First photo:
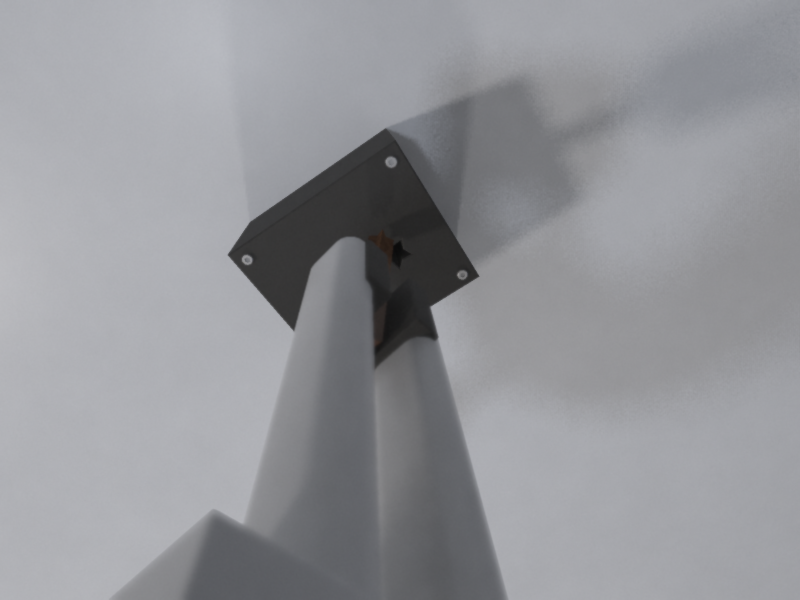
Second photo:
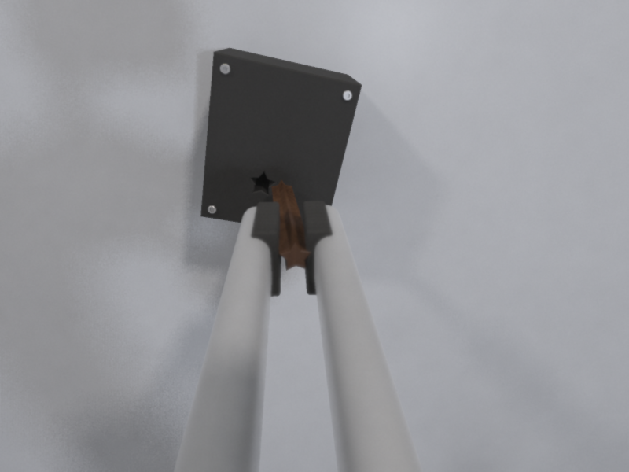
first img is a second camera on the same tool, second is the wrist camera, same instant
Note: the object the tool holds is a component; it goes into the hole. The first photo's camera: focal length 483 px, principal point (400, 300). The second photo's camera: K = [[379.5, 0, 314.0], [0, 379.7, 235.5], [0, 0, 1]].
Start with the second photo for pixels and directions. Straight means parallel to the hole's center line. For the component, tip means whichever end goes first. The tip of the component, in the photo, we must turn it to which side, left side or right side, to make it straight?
right

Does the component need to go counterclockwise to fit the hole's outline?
No

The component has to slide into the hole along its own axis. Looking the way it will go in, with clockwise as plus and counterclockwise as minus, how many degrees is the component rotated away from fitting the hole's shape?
-12°

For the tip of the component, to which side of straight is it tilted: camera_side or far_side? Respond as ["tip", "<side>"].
["tip", "far_side"]

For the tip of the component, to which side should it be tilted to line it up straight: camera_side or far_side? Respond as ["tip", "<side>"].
["tip", "camera_side"]
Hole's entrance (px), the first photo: (396, 254)
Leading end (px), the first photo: (380, 241)
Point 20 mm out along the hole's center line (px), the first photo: (401, 272)
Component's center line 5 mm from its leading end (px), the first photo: (380, 245)
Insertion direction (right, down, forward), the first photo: [-0.10, -0.41, 0.91]
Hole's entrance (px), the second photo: (262, 184)
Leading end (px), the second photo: (281, 189)
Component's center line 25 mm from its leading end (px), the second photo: (285, 205)
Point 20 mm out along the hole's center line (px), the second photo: (259, 199)
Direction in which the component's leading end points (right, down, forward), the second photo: [-0.13, -0.38, 0.92]
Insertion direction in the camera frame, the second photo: [-0.06, -0.47, 0.88]
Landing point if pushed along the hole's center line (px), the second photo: (282, 184)
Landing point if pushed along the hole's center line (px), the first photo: (379, 236)

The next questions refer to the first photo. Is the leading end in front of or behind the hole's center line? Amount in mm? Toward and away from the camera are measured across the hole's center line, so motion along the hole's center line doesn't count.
8 mm in front

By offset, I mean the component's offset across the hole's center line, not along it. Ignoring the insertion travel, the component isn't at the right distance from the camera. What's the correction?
Move it farther from the camera.
